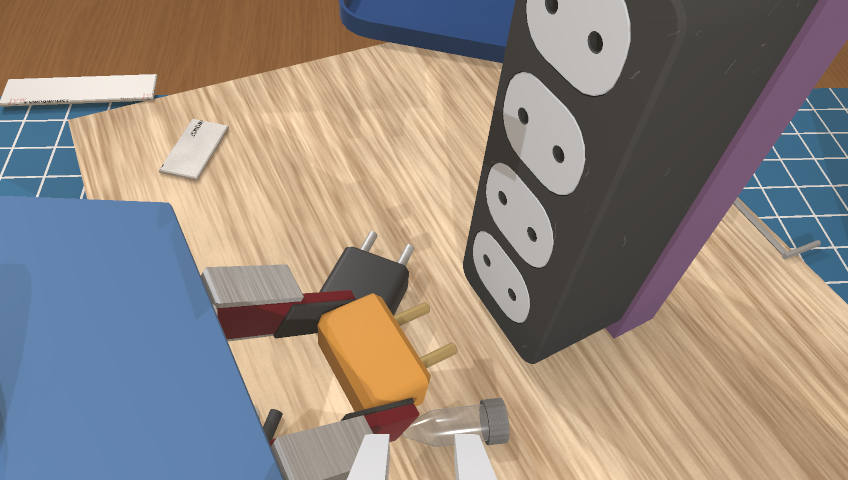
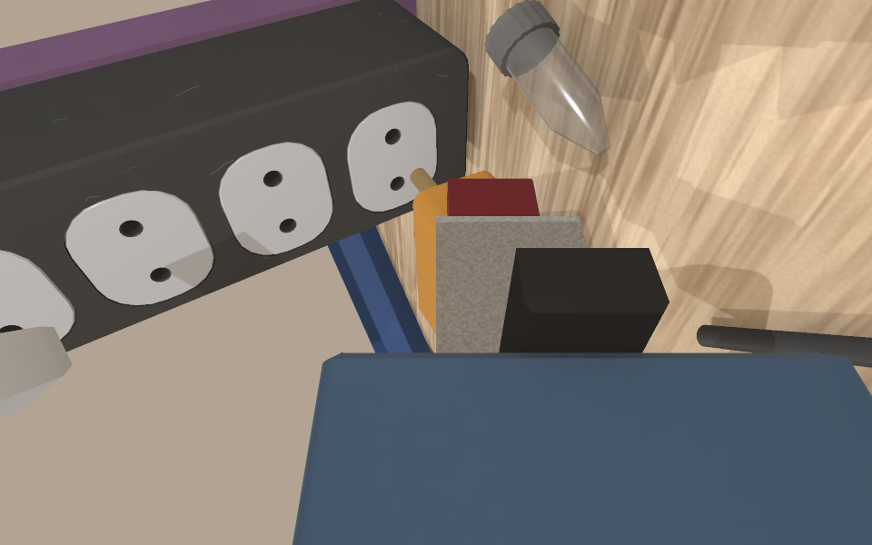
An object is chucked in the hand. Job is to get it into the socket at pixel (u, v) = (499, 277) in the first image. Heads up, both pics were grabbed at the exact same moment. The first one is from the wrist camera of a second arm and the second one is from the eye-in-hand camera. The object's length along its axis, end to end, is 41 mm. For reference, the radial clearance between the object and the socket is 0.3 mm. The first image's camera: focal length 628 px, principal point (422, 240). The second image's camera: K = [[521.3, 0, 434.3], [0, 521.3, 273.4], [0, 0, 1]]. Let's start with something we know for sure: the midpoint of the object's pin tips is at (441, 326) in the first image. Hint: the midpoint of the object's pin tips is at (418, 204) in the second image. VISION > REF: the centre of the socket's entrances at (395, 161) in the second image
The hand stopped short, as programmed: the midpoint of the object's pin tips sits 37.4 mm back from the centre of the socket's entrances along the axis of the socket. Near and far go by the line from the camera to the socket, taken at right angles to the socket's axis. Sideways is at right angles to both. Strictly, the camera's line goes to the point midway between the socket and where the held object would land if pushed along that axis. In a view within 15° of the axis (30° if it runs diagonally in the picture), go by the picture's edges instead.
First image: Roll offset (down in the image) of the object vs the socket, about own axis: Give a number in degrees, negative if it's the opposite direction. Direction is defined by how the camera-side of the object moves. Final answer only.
+1

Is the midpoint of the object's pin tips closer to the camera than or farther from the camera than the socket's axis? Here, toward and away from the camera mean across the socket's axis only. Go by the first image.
Closer

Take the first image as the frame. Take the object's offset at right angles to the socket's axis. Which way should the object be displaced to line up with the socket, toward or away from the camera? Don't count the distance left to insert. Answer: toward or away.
away

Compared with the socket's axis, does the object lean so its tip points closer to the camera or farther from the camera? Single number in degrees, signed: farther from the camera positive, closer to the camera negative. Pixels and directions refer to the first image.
+4

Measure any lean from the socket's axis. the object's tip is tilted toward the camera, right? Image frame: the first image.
no

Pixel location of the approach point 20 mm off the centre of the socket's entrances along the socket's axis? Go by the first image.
(457, 295)

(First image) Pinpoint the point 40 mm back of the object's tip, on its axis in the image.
(342, 373)

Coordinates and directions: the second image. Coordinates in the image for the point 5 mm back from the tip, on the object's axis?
(426, 215)

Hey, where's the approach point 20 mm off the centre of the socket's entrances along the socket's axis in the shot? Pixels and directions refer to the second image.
(425, 194)

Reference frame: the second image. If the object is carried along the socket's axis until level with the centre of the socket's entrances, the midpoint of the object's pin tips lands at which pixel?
(358, 134)

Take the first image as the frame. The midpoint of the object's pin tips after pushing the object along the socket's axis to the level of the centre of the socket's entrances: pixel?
(524, 288)
